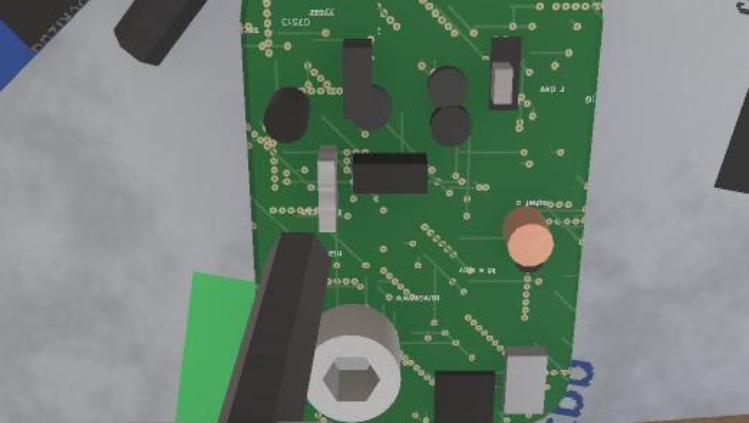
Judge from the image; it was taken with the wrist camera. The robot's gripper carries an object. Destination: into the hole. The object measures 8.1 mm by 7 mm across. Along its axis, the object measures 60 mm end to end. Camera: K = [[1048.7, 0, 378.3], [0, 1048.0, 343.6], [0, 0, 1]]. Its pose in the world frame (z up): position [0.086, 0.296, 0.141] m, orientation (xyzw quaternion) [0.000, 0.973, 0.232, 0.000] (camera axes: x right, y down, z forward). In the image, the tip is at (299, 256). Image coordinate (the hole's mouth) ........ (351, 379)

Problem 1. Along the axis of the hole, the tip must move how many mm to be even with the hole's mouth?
11.3 mm

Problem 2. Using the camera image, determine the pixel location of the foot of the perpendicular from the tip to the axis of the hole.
(349, 419)

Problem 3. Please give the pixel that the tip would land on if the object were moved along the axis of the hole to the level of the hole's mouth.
(305, 224)

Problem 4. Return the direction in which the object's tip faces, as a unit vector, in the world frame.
[-0.04, -0.07, -1.00]

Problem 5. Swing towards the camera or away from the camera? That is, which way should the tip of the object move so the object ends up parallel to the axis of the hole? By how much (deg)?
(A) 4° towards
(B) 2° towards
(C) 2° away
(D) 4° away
D

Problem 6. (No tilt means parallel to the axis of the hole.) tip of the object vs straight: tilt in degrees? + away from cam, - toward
-4°

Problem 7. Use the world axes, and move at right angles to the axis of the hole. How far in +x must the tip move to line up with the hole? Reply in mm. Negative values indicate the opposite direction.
-5.9

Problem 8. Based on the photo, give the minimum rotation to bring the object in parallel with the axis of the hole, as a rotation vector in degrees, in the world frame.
[4, -2, 0]

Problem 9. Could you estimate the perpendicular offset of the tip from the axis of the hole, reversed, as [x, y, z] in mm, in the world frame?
[-5.9, 23.8, 0.0]

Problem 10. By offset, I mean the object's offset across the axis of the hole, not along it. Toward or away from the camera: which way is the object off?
Toward the camera

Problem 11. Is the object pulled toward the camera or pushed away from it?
pulled

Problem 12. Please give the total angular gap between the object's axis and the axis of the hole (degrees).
5°
